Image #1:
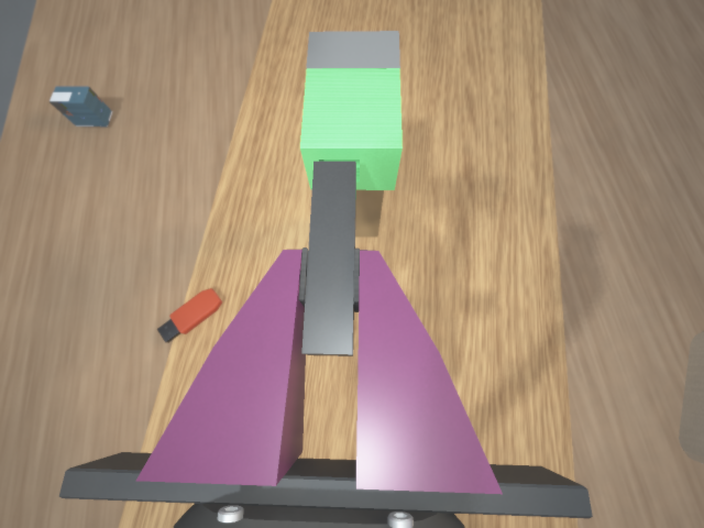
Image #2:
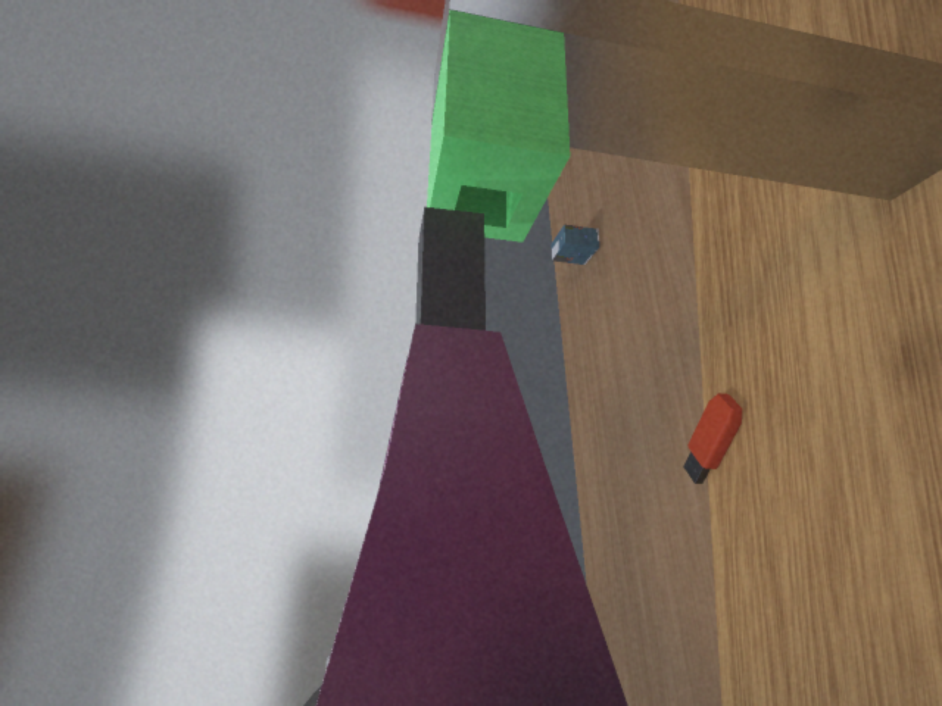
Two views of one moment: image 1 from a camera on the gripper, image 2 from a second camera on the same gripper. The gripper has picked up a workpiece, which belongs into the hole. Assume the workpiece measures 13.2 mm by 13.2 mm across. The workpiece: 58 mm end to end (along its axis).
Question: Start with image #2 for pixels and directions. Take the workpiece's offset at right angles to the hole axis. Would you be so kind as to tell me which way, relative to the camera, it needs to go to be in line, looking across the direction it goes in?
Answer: Away from the camera

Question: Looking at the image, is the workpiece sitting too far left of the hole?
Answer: Yes

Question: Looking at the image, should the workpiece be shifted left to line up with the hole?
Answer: No

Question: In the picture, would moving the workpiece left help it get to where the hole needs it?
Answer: No
